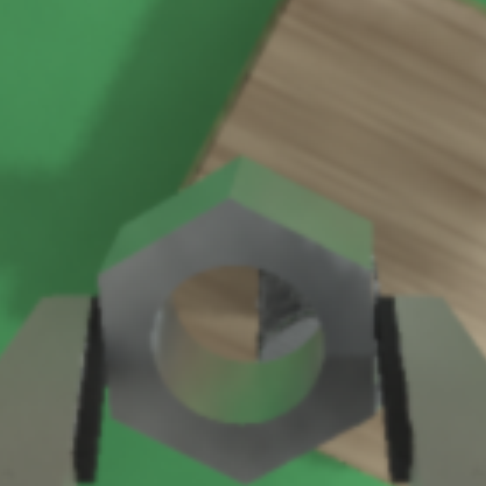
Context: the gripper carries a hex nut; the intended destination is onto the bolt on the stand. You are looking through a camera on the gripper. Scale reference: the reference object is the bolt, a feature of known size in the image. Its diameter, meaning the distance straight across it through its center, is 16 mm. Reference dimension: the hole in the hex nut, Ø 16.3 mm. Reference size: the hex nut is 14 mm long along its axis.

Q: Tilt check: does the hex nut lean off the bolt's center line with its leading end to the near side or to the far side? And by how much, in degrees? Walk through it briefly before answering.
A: Leading end at (249, 290)
10 mm back along its center line: (241, 330)
If it were straight, that would be at (247, 329)
The difference has a component of 0.8 px to the far side
At about 9.54 px/mm, that's 0.8 / 9.54 = 0.1 mm
Its tail end leans asin(0.1 / 10) = 1° that way, so its leading end points to the near side
Answer: 1 degree to the near side
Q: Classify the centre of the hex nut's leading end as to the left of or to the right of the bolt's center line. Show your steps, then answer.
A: Leading end at (249, 290), bolt at (324, 375)
Gap along the axis ≈ 11.0 mm
Pushed straight on, it lands at (251, 252)
Its miss has a component of 71.0 px left
Scale that way ≈ 8.9 px/mm
Offset = 71.0 / 8.9 = 8.0 mm
Answer: left
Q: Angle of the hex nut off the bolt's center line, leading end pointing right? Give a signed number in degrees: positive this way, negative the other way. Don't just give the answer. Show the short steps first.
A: Leading end at (249, 290)
10 mm back along its center line: (241, 330)
If it were straight, that would be at (247, 329)
The difference has a component of 6.5 px left
At about 10.32 px/mm, that's 6.5 / 10.32 = 0.6 mm
Its tail end leans asin(0.6 / 10) = 3° that way, so its leading end points right
Answer: 3
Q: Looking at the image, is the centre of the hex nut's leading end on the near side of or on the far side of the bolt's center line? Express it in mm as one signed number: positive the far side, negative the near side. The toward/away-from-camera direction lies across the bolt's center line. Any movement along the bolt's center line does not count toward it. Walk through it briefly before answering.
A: Leading end at (249, 290), bolt at (324, 375)
Gap along the axis ≈ 11.0 mm
Pushed straight on, it lands at (251, 252)
Its miss has a component of 123.6 px to the near side
Scale that way ≈ 8.25 px/mm
Offset = 123.6 / 8.25 = 15.0 mm
Answer: -15.0
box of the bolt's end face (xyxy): [261, 316, 387, 432]
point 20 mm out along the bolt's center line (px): (330, 462)
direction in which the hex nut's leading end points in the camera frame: [0.09, -0.28, 0.96]
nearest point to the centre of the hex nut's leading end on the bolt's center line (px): (327, 420)
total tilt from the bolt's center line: 4 degrees
